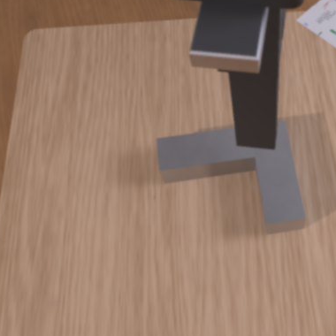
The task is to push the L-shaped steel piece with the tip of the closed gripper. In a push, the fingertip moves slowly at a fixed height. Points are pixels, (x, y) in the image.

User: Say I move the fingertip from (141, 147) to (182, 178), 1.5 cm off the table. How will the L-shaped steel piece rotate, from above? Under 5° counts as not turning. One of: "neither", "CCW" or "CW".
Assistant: CCW
